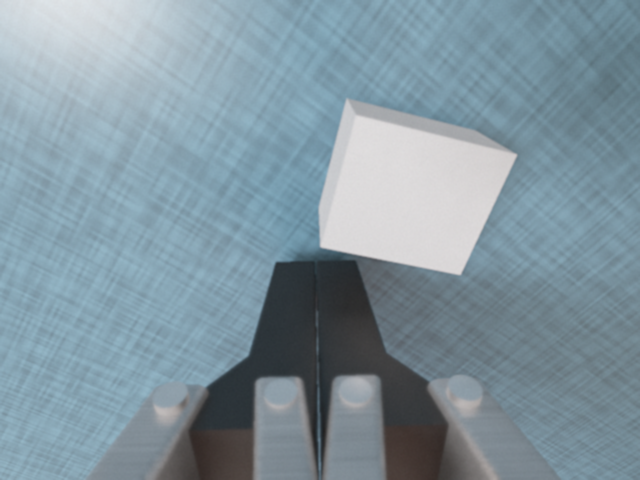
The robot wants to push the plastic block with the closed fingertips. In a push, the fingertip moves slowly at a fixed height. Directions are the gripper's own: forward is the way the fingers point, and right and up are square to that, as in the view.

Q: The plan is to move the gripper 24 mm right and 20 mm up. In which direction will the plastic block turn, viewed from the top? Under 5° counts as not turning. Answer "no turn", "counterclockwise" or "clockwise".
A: counterclockwise

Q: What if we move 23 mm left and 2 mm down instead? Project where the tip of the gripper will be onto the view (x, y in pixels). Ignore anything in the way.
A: [222, 306]

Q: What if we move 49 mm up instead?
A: [312, 85]

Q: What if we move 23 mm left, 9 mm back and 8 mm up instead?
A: [209, 295]
